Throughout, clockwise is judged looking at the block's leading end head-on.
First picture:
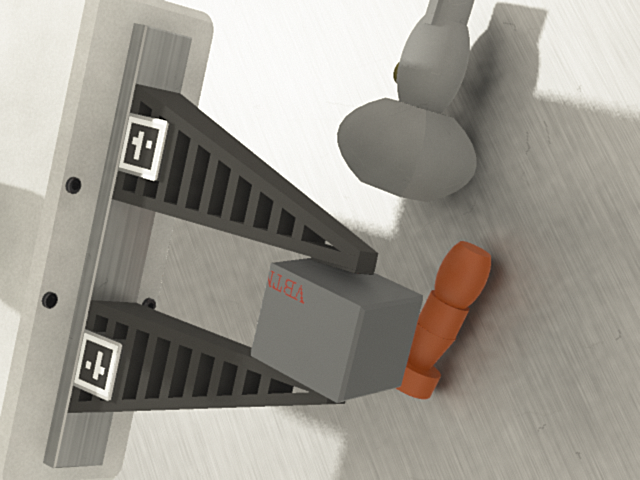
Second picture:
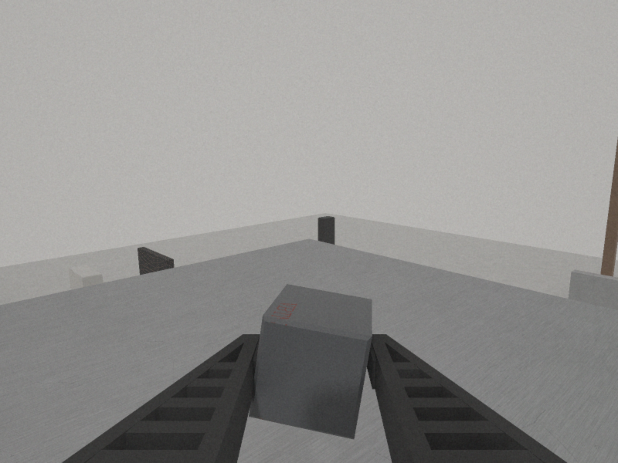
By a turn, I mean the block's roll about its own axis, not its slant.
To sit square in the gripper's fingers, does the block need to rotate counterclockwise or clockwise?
Clockwise
